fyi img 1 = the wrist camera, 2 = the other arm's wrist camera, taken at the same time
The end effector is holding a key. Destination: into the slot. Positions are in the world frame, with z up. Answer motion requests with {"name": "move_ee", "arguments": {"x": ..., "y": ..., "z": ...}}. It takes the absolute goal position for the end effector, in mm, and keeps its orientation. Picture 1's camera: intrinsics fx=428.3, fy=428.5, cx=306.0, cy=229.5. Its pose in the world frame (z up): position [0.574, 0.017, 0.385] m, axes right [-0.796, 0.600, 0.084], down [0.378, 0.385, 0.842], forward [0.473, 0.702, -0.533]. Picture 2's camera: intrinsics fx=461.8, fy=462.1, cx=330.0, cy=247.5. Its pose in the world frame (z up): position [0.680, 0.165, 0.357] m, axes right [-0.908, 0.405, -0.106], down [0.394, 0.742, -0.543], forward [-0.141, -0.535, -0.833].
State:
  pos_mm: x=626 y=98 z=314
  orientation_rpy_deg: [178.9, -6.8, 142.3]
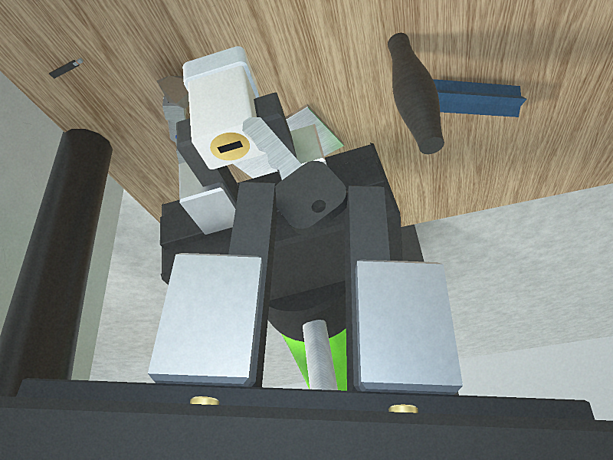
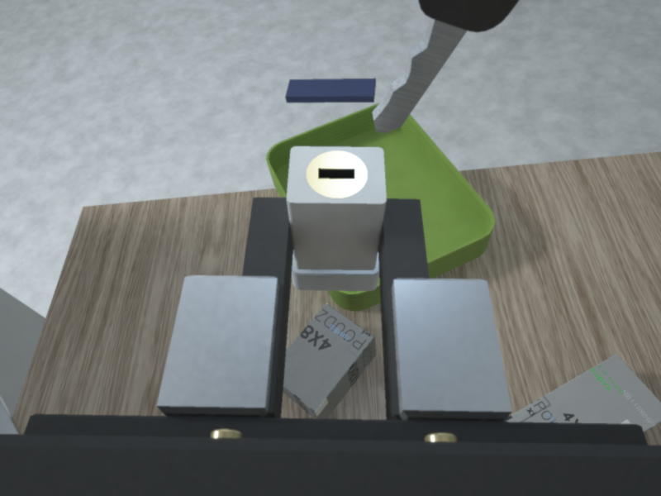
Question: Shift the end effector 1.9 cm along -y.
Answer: {"name": "move_ee", "arguments": {"x": 626, "y": 79, "z": 314}}
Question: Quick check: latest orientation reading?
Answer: [178.9, -6.8, 142.3]
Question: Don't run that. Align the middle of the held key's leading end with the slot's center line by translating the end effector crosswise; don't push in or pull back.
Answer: {"name": "move_ee", "arguments": {"x": 640, "y": 104, "z": 315}}
